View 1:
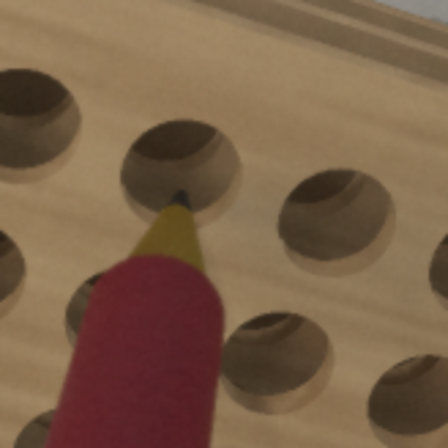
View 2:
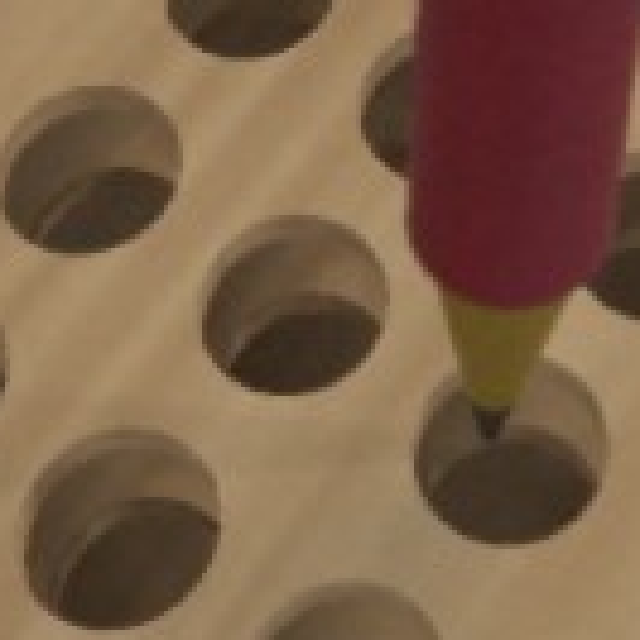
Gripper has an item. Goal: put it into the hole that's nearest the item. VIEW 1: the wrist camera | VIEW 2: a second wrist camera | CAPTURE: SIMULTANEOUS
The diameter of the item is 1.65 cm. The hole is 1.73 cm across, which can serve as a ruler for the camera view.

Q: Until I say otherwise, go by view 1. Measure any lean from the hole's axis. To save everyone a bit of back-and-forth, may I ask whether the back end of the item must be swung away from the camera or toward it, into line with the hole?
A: Away
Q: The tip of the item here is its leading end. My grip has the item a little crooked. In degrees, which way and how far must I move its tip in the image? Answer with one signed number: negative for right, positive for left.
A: 10°
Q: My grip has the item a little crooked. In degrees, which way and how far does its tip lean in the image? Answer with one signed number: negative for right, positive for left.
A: -10°
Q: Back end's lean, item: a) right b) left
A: b
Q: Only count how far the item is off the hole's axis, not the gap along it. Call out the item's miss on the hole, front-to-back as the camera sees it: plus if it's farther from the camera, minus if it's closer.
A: +2 mm
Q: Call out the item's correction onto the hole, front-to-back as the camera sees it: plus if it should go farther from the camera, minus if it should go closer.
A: -2 mm
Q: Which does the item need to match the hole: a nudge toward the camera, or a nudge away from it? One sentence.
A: It needs a nudge toward the camera.
